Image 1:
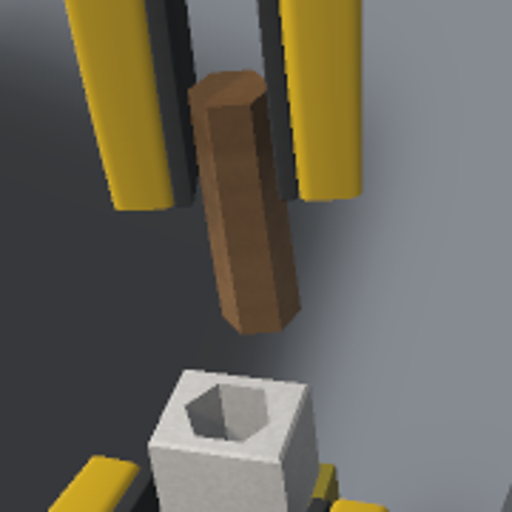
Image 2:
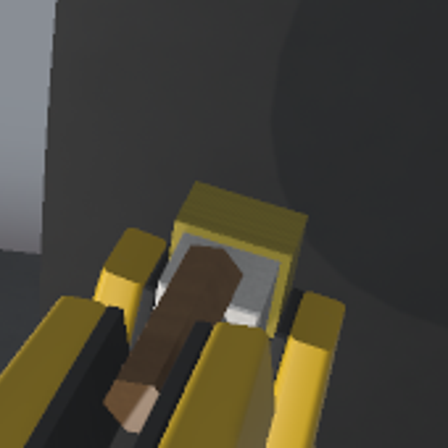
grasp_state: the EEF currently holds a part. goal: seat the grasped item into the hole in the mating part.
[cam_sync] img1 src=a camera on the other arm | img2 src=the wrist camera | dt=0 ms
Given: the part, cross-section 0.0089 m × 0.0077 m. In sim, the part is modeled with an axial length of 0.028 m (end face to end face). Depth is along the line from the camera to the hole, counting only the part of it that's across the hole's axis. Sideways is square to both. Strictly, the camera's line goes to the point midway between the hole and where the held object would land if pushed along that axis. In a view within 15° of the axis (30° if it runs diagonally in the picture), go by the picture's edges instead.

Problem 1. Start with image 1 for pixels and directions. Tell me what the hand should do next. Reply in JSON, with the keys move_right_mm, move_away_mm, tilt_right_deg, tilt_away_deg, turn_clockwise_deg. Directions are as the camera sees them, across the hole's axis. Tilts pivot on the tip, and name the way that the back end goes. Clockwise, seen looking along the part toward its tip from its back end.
{"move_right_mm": -4.8, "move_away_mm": -13.1, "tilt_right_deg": 2, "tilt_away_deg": 0, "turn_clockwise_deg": 15}
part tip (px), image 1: (261, 312)
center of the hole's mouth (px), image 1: (230, 412)
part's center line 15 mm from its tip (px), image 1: (244, 197)
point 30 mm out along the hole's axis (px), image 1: (198, 164)
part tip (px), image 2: (210, 270)
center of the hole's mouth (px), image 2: (202, 334)
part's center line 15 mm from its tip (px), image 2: (174, 340)
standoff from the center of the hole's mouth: 3 mm
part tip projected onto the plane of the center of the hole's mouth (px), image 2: (216, 257)
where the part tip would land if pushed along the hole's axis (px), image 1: (264, 334)
